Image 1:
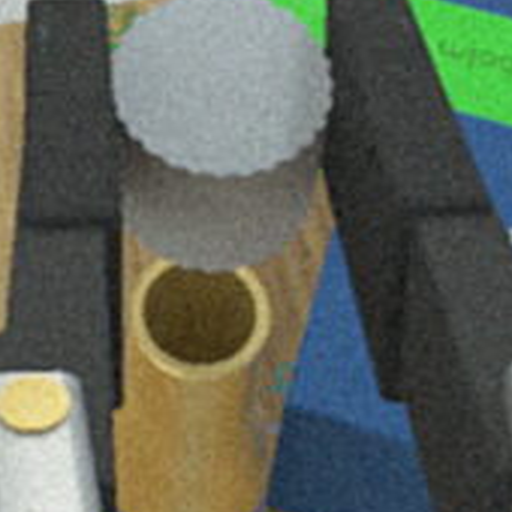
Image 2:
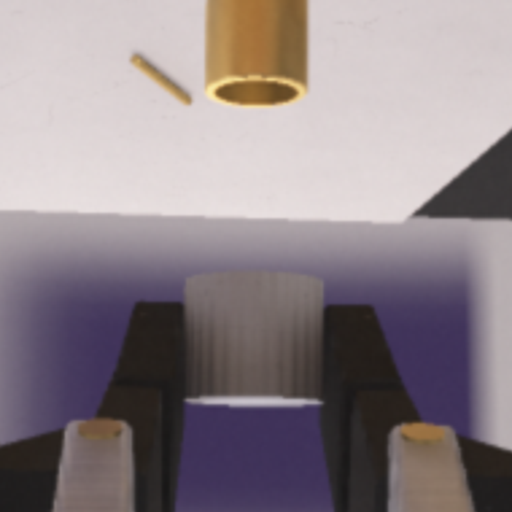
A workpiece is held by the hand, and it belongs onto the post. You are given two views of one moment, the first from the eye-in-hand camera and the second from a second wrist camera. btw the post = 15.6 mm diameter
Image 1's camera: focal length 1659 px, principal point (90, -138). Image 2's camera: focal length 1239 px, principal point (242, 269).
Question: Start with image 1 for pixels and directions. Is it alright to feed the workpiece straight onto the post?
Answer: Yes. It's lined up and straight, so guide it straight on.
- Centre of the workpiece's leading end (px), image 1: (211, 178)
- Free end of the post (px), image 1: (199, 311)
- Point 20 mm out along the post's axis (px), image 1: (207, 221)
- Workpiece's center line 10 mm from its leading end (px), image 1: (216, 123)
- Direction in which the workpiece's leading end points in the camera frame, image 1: [0.01, 0.66, 0.75]
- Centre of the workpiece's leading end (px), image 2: (254, 282)
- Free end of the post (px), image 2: (256, 93)
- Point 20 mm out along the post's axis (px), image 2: (255, 224)
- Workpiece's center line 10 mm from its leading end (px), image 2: (253, 350)
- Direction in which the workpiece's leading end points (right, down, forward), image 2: [0.01, -0.99, 0.16]
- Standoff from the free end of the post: 29 mm
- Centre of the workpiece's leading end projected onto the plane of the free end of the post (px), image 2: (256, 92)
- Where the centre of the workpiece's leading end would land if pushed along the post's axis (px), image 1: (199, 312)
